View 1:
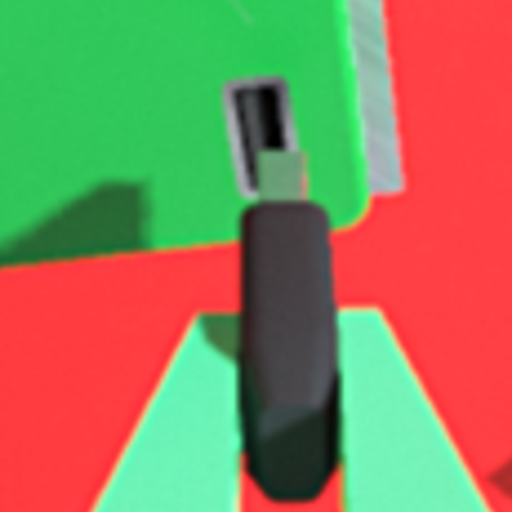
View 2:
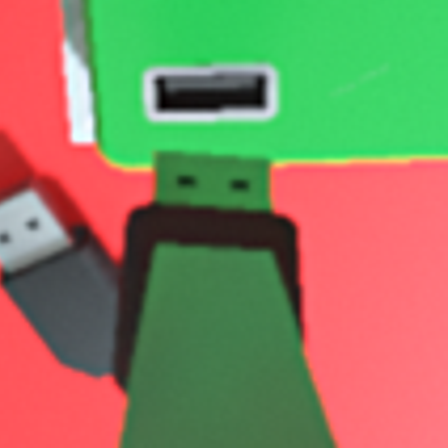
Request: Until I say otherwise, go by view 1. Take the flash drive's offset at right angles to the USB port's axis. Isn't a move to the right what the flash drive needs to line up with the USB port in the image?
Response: No
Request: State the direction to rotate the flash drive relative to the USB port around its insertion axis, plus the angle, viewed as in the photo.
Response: counterclockwise, 7°
